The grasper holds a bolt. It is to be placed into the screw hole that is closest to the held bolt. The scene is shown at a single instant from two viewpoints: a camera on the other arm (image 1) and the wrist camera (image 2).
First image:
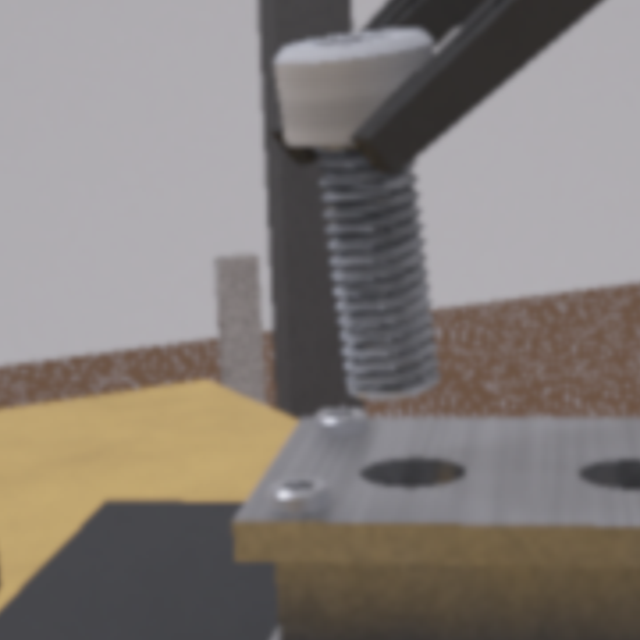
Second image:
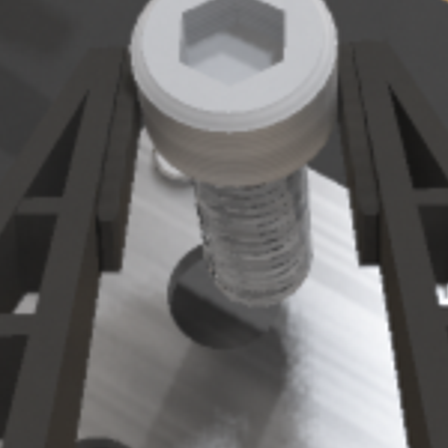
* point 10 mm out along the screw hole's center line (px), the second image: [219, 255]
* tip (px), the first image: [394, 385]
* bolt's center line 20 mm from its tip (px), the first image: [371, 196]
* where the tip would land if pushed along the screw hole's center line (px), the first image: [396, 463]
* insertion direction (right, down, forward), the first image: [0.03, 0.96, 0.27]
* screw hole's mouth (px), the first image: [412, 472]
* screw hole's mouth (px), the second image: [224, 293]

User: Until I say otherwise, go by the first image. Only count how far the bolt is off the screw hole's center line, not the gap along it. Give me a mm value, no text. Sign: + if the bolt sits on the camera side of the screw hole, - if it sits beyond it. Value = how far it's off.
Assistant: -3.3

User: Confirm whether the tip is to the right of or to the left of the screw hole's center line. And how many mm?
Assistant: 1.7 mm left
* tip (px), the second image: [259, 259]
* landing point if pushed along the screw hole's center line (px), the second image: [262, 291]
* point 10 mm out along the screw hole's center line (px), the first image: [411, 378]
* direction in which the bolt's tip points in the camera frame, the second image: [0.07, 0.62, 0.78]
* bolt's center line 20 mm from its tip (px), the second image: [245, 145]

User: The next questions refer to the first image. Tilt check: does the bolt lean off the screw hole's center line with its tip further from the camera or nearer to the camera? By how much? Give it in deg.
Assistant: 4° further

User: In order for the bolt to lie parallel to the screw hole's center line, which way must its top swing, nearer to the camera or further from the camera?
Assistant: further

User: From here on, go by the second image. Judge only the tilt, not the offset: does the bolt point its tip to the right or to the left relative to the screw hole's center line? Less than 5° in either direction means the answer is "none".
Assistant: none
